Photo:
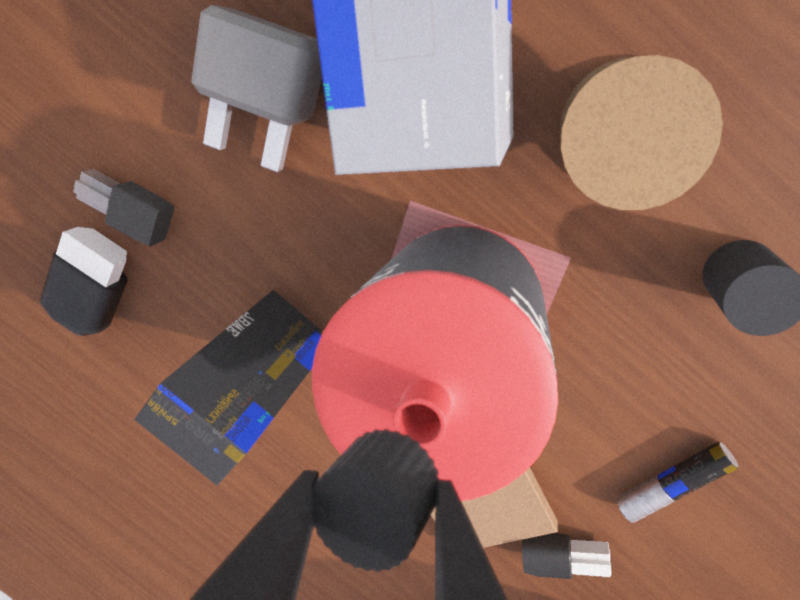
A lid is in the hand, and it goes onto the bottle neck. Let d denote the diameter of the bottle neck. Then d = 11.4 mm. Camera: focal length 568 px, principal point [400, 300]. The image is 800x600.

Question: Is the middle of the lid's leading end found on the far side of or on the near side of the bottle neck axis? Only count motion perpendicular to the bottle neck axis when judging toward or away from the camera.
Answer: far side
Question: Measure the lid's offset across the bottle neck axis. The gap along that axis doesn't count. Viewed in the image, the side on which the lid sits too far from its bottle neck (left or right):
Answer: Left
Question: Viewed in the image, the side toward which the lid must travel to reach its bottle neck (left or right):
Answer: Right
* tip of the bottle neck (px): [419, 424]
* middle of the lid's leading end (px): [391, 476]
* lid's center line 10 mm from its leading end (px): [369, 507]
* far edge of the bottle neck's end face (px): [410, 446]
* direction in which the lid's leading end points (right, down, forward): [0.35, -0.24, 0.91]
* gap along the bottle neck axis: 17.2 mm
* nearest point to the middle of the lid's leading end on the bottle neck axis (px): [403, 468]
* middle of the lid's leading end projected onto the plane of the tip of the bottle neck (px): [408, 431]
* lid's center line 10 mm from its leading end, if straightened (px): [378, 509]
